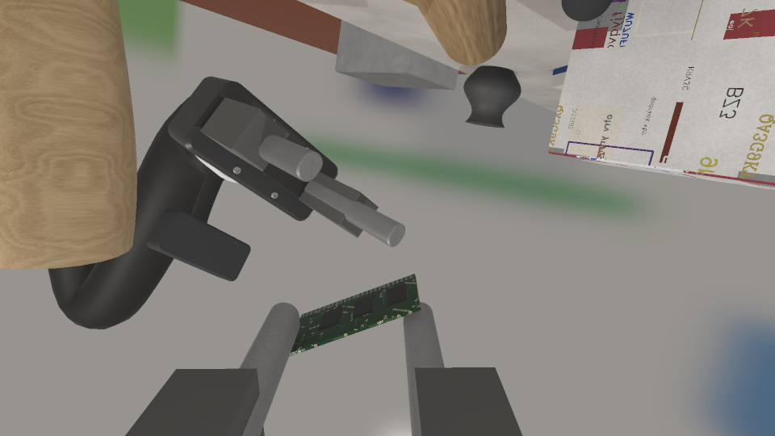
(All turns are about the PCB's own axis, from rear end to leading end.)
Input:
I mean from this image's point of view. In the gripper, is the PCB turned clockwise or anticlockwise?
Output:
anticlockwise
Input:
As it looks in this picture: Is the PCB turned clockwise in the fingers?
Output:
no
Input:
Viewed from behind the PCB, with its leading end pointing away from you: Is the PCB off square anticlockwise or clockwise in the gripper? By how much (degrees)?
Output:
21° anticlockwise
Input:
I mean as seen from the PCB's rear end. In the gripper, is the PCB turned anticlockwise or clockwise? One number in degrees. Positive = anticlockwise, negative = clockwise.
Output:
+21
